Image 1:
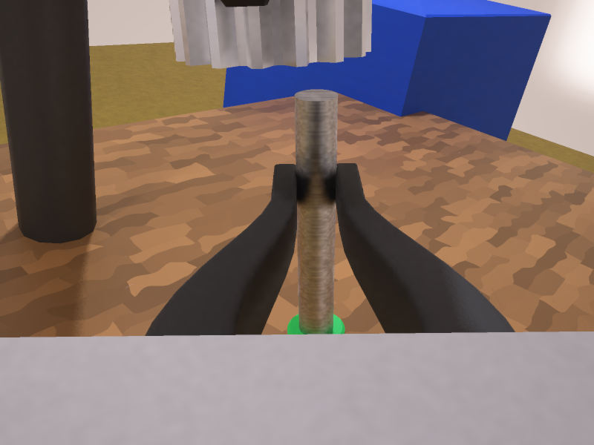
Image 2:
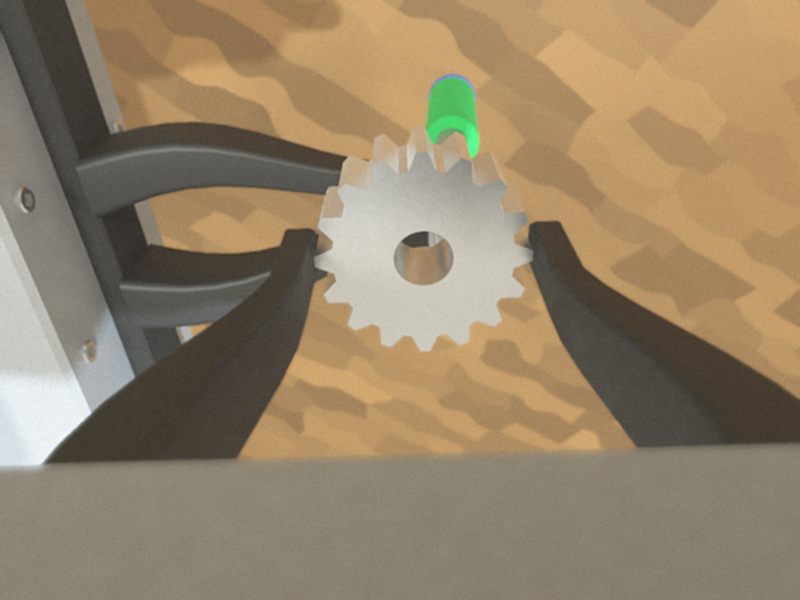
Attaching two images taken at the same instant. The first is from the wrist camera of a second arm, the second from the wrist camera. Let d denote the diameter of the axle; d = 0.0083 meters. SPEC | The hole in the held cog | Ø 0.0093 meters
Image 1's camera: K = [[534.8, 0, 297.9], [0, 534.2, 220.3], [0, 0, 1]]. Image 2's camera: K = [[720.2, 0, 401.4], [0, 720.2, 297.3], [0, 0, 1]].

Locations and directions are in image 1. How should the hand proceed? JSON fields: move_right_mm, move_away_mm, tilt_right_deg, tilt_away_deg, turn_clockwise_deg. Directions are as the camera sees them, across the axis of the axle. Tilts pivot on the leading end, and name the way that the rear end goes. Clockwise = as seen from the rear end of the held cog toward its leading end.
{"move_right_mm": 7.6, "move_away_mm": 4.2, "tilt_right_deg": 1, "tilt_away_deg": -4, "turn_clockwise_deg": 0}
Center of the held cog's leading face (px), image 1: (273, 53)
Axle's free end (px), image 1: (316, 95)
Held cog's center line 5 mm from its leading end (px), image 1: (272, 23)
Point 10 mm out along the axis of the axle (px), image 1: (316, 40)
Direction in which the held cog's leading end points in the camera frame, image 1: [0.04, 0.91, 0.42]
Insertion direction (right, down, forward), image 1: [0.02, 0.88, 0.48]
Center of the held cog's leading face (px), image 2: (420, 224)
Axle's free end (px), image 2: (450, 239)
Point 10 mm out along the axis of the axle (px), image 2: (450, 264)
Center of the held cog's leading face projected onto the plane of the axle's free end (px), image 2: (422, 204)
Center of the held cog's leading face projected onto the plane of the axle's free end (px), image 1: (275, 102)
